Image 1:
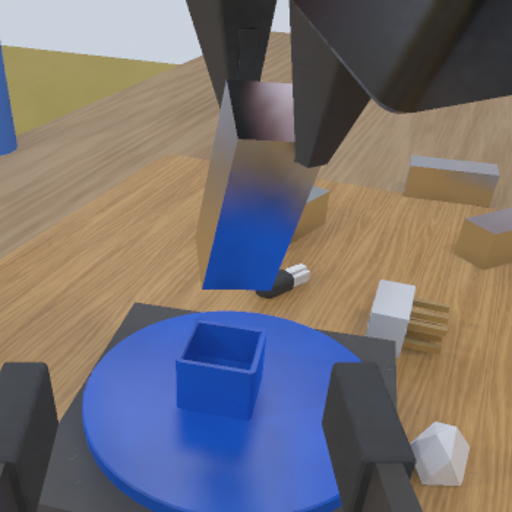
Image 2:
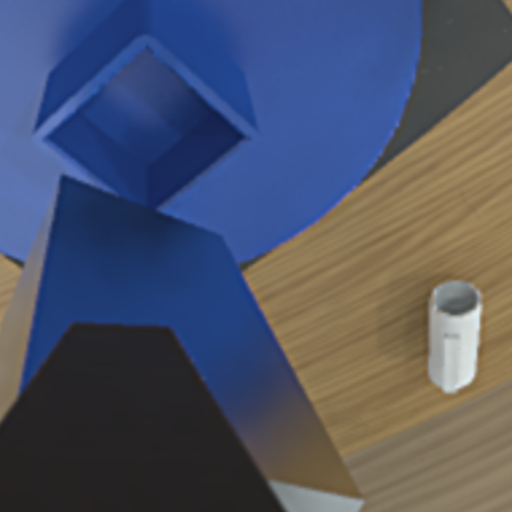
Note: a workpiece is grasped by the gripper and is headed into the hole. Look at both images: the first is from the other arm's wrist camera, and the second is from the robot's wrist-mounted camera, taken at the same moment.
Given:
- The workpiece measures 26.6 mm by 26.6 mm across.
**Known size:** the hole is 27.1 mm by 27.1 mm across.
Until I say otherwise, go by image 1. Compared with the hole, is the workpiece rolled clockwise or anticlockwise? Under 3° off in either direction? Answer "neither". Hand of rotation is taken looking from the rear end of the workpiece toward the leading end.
anticlockwise
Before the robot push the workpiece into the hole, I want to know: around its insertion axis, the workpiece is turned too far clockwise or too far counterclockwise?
Too far counterclockwise
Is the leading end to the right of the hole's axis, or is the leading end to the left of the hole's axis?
right
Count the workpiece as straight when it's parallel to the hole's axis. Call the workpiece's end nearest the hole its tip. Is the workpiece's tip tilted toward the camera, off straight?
No.
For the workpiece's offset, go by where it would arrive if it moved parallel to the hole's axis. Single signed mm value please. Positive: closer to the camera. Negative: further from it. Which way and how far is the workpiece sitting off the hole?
-6.5
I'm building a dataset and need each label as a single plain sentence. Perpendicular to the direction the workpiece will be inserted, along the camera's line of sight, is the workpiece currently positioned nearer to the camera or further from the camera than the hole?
It is positioned further from the camera.
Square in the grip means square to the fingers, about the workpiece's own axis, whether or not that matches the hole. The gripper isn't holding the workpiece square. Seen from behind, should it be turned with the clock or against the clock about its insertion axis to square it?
It should be turned against the clock.
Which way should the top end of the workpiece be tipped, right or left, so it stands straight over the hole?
It should be tipped left.
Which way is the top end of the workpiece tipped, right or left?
It's tipped right.
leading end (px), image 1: [232, 262]
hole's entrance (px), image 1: [222, 343]
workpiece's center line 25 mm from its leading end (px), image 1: [245, 216]
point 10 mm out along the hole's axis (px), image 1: [223, 323]
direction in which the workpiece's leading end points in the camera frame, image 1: [-0.13, 0.52, 0.84]
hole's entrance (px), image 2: [146, 140]
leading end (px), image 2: [110, 280]
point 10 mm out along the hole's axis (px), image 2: [145, 170]
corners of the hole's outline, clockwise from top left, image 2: [46, 139], [145, 49], [246, 139], [146, 219]
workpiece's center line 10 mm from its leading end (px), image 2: [111, 305]
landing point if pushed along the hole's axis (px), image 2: [117, 158]
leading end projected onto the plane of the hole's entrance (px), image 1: [228, 334]
